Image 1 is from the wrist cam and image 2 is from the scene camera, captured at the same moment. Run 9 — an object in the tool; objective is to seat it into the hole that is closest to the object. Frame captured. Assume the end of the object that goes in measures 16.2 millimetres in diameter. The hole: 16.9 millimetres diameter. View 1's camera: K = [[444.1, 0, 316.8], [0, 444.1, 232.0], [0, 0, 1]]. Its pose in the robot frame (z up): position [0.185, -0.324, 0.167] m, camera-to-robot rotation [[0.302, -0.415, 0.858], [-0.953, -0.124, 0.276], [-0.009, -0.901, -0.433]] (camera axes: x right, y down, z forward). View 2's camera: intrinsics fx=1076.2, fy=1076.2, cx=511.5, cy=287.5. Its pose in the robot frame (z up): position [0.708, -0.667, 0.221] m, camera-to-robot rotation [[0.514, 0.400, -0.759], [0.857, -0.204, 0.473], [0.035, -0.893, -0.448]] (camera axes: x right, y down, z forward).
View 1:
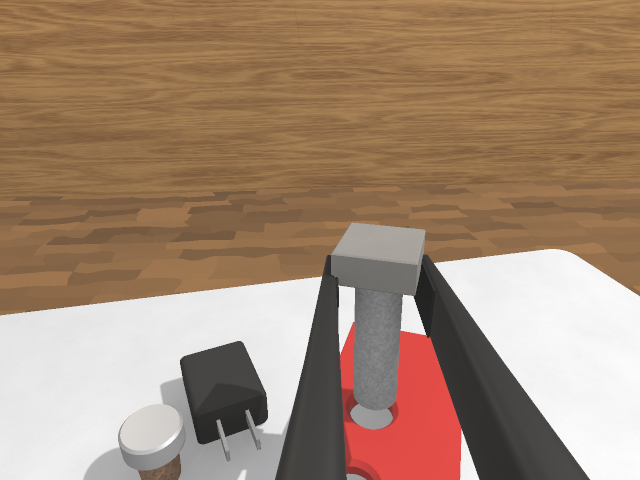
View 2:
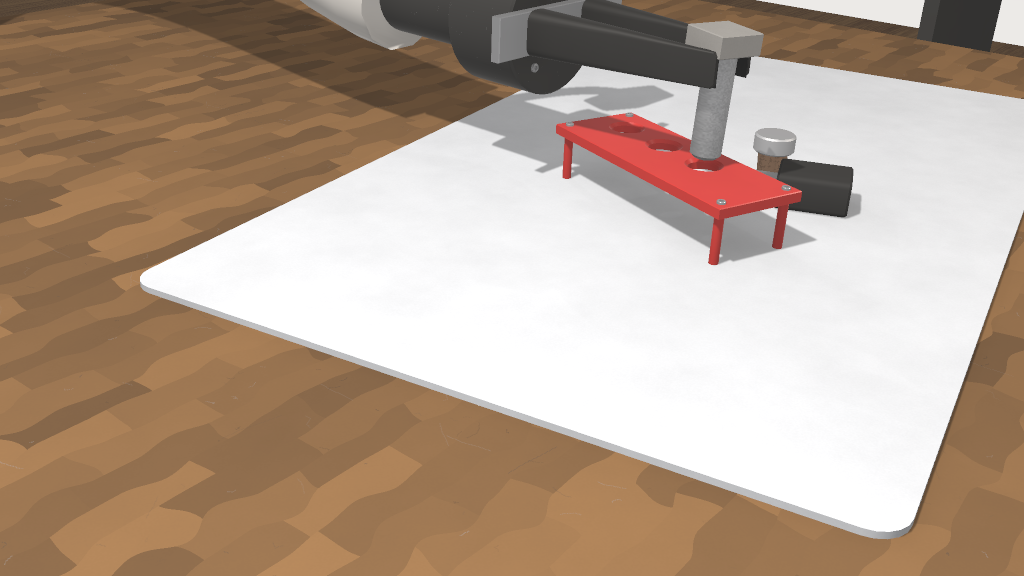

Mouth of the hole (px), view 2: (704, 164)
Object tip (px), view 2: (704, 156)

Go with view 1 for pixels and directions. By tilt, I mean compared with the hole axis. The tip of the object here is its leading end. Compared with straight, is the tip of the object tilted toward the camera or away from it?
The tip is tilted 2.0° toward the camera.

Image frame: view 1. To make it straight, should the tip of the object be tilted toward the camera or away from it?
The tip should be tilted 2.0° away from the camera.
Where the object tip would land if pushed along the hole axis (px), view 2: (703, 165)
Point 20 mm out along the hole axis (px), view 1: (374, 368)
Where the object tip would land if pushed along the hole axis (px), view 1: (374, 407)
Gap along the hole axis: 4.7 mm

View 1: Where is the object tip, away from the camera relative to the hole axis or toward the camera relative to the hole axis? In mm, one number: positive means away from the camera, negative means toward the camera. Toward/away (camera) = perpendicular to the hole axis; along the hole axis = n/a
0.5
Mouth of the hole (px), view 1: (371, 407)
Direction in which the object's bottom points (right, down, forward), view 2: [-0.07, 0.89, 0.46]
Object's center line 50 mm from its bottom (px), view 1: (379, 284)
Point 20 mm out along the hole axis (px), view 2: (708, 127)
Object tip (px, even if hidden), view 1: (374, 398)
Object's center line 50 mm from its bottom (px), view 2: (720, 61)
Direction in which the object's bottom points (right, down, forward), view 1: [0.02, 0.92, 0.40]

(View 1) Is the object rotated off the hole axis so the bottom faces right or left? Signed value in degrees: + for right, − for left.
1.1

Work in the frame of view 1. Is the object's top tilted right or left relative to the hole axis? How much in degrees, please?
Left, 1.1°
